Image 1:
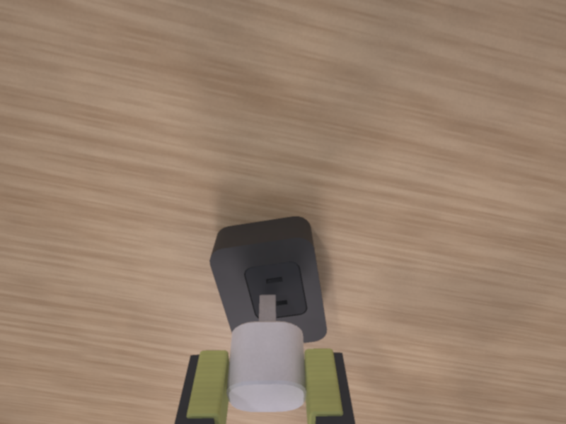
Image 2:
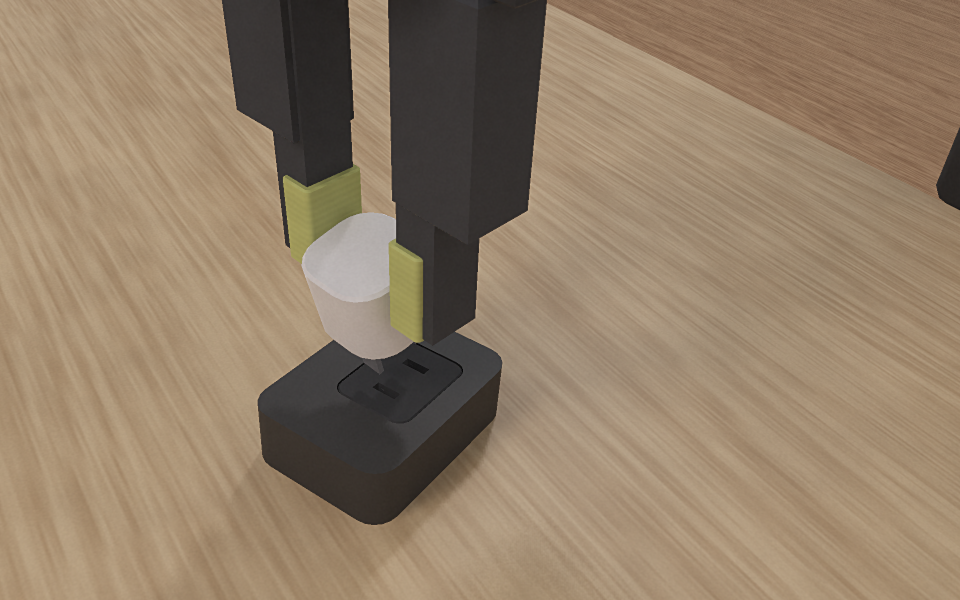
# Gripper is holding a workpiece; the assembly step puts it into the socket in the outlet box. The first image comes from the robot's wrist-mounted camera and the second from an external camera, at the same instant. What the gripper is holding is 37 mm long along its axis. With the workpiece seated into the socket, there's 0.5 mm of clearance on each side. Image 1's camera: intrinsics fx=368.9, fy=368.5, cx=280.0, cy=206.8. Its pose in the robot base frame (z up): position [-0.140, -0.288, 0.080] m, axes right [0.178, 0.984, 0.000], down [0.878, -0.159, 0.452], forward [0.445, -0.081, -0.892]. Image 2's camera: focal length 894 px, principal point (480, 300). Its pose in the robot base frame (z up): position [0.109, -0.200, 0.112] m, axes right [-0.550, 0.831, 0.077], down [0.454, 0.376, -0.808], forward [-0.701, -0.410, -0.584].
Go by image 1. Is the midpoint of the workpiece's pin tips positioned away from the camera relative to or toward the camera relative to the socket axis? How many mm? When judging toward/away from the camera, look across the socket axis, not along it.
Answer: away, 0.6 mm

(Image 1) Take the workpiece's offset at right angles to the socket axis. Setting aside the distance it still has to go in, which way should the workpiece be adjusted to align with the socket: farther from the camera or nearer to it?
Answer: Nearer

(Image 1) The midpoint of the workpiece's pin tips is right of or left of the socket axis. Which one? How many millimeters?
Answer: left, 3.4 mm

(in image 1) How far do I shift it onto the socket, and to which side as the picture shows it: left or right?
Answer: 3.4 mm to the right

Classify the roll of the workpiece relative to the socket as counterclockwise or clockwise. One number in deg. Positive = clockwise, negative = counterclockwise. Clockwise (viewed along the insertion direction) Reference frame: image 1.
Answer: 9.3

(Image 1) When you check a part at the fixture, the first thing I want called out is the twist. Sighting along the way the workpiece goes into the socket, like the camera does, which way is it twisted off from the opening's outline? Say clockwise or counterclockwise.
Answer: clockwise

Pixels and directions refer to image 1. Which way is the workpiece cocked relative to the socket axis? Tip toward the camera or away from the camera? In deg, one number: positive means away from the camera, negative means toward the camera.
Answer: -15.9

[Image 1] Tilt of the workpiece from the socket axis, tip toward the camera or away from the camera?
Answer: toward

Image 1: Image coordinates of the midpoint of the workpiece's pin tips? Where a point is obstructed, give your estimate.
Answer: (268, 304)

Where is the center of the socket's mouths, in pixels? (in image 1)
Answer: (276, 291)

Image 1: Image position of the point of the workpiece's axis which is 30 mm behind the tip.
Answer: (267, 377)

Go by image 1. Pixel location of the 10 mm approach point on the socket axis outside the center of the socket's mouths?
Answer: (276, 308)

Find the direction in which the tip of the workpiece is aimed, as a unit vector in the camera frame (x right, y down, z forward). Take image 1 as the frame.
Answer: [-0.01, -0.68, 0.73]

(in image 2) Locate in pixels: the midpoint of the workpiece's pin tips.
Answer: (391, 352)

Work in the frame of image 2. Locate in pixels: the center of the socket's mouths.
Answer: (401, 378)

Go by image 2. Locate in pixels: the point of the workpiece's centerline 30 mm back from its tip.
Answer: (369, 274)

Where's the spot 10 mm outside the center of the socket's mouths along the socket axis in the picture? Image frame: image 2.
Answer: (402, 349)

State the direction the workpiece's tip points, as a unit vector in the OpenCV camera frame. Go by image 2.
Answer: [0.11, 0.67, 0.74]

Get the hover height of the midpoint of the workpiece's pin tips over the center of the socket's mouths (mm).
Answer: 7.1 mm

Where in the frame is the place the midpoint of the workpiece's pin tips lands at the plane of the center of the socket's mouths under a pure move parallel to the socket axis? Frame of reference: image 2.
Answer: (391, 372)

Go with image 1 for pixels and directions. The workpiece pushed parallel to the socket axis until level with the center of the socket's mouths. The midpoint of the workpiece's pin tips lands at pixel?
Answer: (268, 292)

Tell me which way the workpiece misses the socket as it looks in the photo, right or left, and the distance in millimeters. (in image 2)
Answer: Left, 2.7 millimeters

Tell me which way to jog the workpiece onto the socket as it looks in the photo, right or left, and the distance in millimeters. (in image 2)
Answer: Right, 2.7 millimeters
